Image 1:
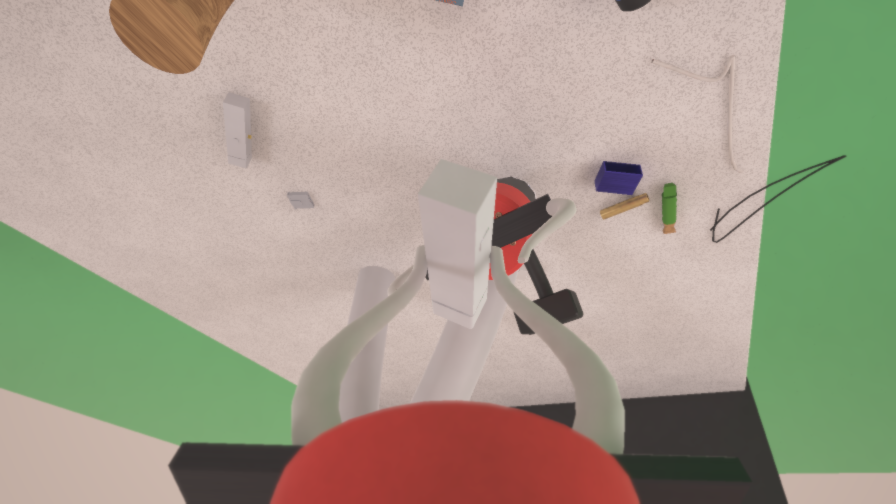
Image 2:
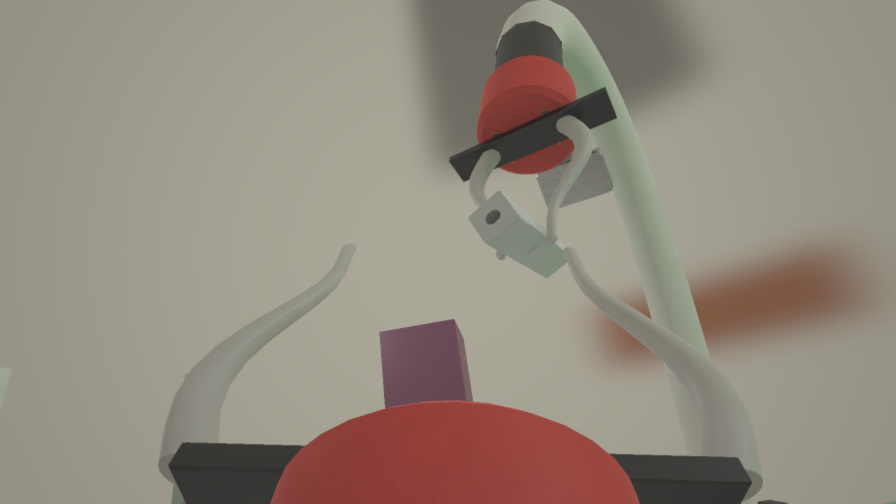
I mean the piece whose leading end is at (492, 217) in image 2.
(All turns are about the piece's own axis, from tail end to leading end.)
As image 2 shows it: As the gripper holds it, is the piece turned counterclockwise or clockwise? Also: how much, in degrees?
Counterclockwise, 24 deg
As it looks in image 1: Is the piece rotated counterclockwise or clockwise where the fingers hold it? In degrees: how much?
Clockwise, 24 deg
